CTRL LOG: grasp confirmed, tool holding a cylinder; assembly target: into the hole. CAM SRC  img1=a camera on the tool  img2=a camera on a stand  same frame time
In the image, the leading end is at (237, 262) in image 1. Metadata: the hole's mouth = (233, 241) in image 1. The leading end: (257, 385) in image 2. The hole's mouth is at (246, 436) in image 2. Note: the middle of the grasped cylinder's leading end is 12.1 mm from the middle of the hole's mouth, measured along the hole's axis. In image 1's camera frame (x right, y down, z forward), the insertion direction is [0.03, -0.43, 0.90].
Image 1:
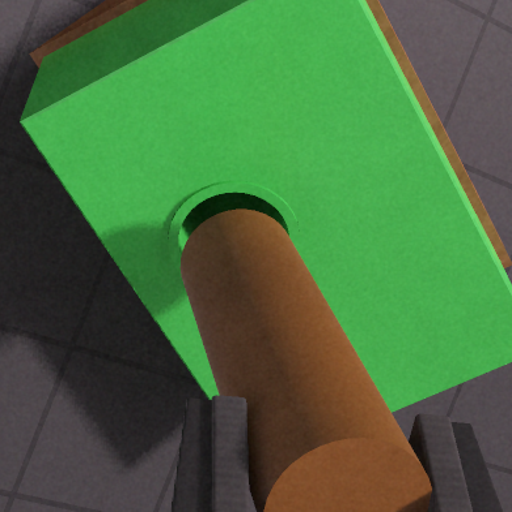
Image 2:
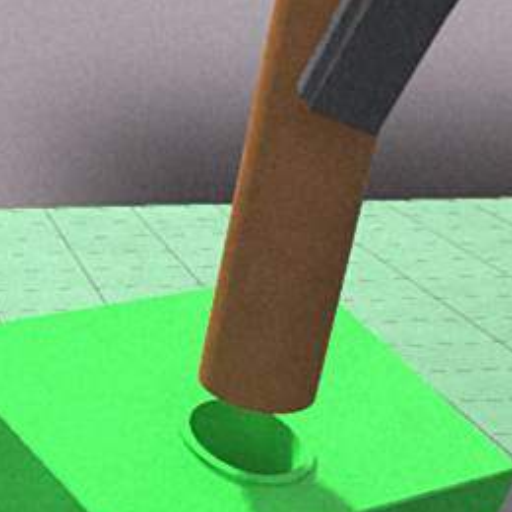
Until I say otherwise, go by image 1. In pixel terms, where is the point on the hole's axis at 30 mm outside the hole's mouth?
(238, 320)
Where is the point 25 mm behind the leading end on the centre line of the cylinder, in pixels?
(262, 319)
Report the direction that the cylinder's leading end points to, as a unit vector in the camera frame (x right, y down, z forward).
[-0.12, -0.33, 0.94]
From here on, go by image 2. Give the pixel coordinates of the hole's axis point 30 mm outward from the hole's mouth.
(298, 312)
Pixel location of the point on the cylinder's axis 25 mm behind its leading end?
(283, 266)
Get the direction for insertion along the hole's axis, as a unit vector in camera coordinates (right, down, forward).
[-0.33, 0.76, 0.56]
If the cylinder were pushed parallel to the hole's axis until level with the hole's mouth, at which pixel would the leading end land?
(236, 434)
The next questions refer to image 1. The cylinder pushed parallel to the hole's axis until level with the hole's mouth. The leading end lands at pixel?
(235, 233)
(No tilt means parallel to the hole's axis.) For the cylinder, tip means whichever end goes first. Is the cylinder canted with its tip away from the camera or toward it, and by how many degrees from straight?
Tip away from the camera, 6°
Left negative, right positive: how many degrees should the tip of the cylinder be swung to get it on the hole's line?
9°
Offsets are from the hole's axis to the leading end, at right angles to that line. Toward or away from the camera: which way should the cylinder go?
Away from the camera
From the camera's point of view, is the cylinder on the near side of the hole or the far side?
The near side.
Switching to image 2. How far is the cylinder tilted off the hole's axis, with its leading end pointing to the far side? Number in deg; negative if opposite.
-6
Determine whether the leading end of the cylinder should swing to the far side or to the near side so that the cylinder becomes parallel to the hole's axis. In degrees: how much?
far side, 6°
